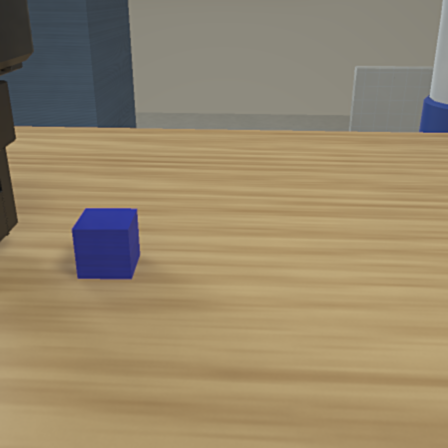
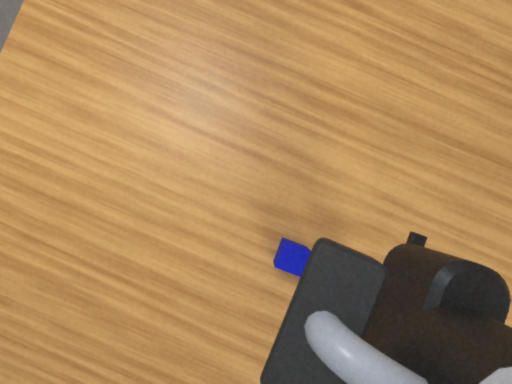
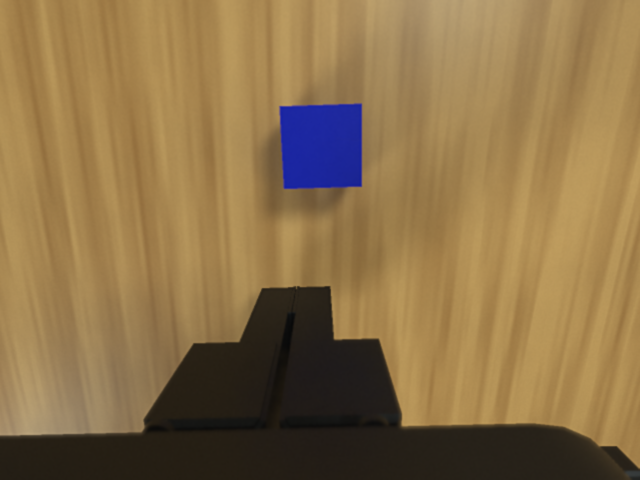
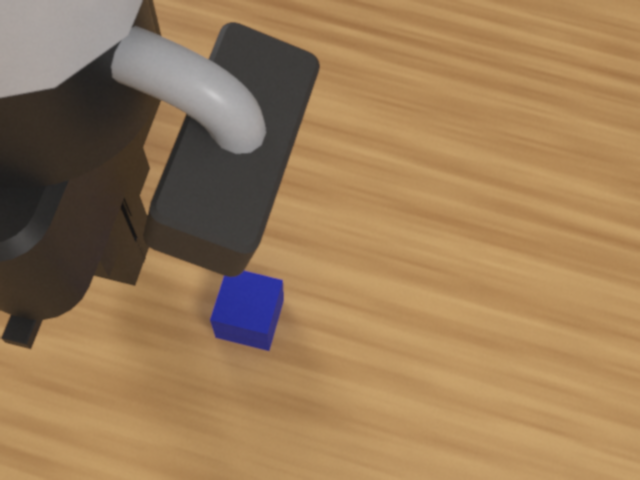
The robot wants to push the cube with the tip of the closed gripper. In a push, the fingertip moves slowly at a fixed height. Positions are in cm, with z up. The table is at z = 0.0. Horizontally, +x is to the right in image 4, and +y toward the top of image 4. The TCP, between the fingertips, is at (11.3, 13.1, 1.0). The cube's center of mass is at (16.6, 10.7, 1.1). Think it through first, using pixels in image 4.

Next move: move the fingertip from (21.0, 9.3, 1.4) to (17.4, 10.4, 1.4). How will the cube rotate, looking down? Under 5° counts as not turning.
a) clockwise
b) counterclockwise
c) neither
Center of mass: (248, 309)
Path: (361, 342) to (268, 313)
The line of the push goes through the center of mass.
That leaves almost no lever to turn it.
Answer: c
